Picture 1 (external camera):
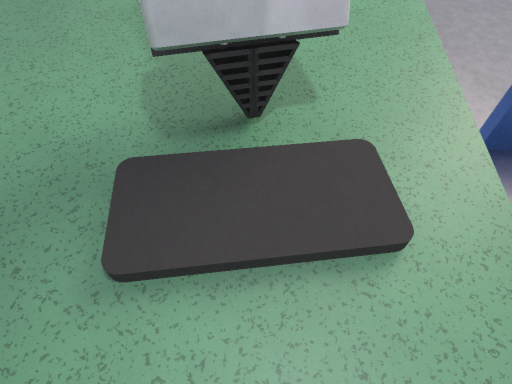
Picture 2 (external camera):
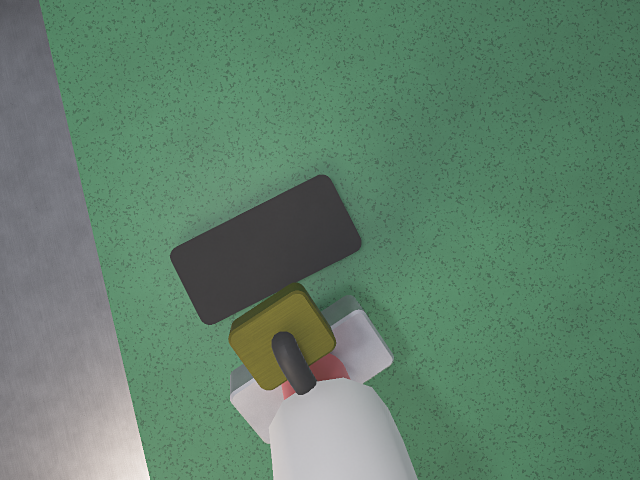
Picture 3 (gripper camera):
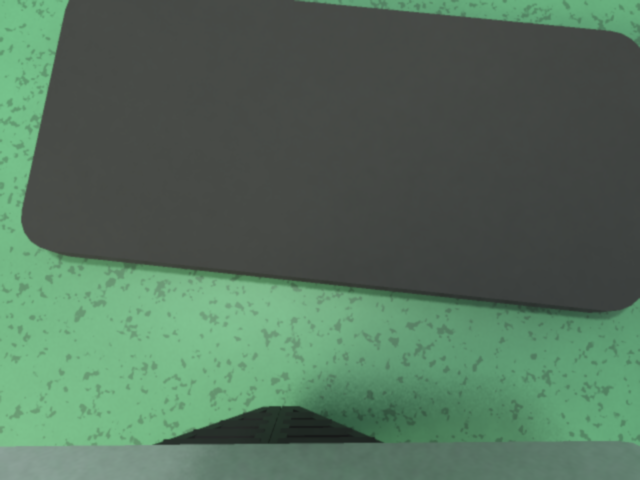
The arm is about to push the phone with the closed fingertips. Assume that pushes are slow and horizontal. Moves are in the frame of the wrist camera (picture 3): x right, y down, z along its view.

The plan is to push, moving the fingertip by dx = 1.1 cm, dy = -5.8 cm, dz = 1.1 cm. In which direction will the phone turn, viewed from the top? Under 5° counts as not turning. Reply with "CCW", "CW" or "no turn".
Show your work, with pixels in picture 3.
The push goes from (282, 433) to (325, 203).
In picture 3, it goes mostly up.
The center of mass is at (340, 143).
The push's line passes through the center of mass.
Pushing up, through the center of mass, slides it with almost no turn.
Answer: no turn

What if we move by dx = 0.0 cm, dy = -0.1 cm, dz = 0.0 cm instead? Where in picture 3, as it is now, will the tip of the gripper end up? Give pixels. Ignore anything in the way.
(282, 429)
